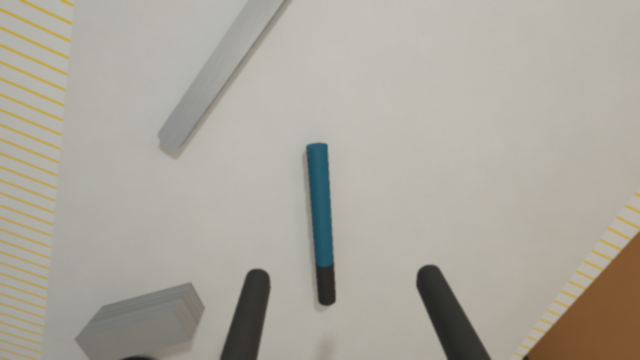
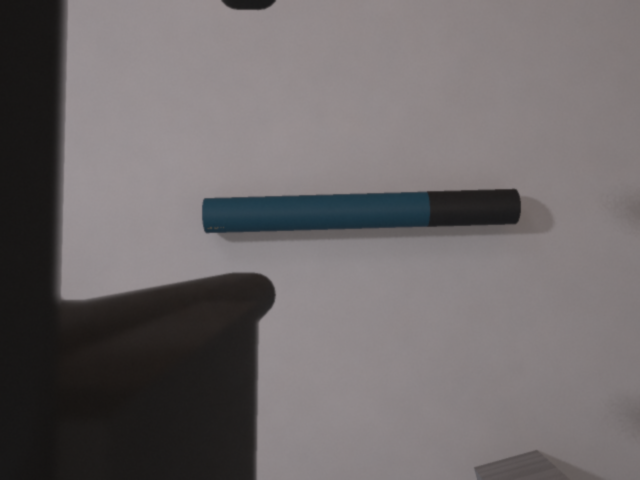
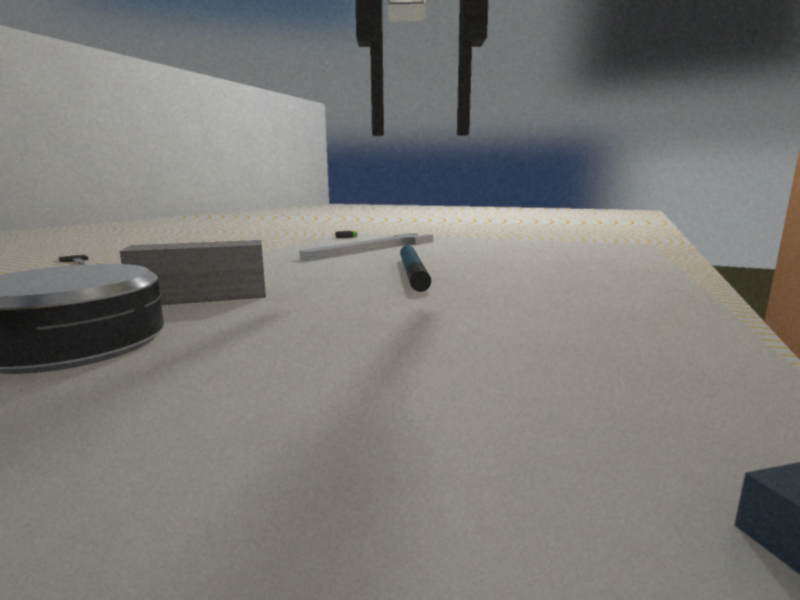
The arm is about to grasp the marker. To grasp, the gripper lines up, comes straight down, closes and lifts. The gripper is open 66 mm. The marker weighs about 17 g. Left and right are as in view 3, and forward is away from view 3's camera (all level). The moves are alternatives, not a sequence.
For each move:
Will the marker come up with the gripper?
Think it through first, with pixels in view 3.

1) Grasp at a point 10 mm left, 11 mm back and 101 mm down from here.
Open fingertips: (374, 248) and (444, 248)
Their height above the table: 19 mm
Way in: clear.
Between the pads: nothing. They close 3 mm short of it.
Answer: No

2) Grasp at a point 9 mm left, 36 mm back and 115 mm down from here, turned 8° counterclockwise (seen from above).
Open fingertips: (374, 269) and (447, 266)
Their height above the table: 5 mm
Way in: clear.
The fingers overlap it by 11 mm from their tips.
Width at the pads: 16 mm
Once gripped, the pads press on it about 5° from head-on.
Weight: about 17 g
Center of mass: (413, 264), 1 mm horizontally from the middle of where it's gripped
The pads can hold that.
Answer: Yes
